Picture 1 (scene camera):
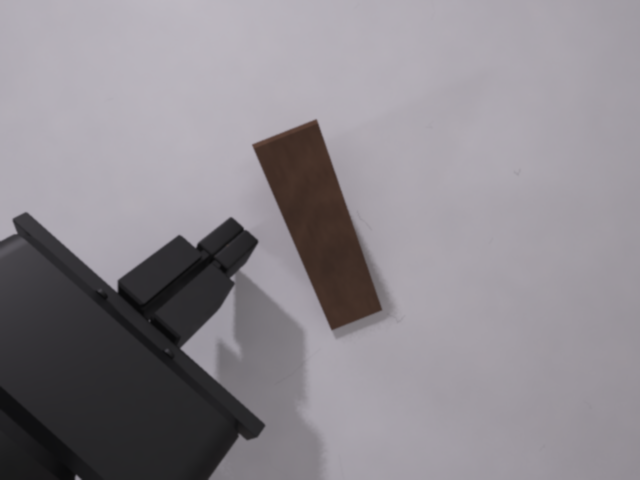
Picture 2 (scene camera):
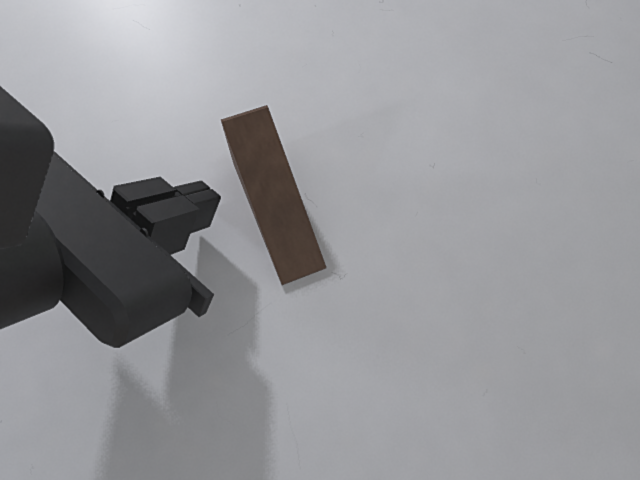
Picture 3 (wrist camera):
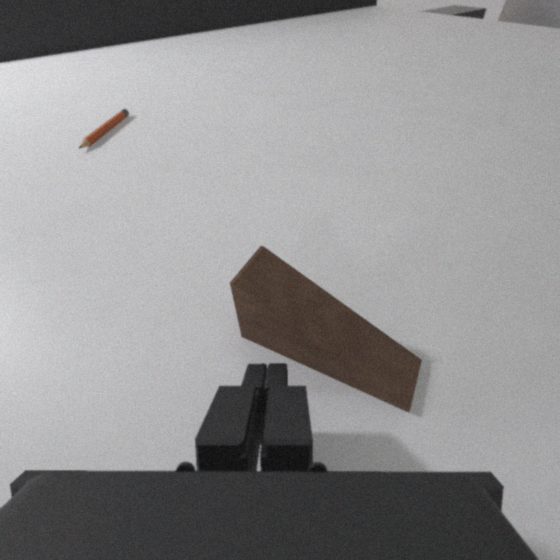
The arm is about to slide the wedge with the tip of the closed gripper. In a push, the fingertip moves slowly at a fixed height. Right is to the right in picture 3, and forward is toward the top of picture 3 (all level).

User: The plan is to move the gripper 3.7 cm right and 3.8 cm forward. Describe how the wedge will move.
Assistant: It slides, and turns counterclockwise by about 35° (seen from above).
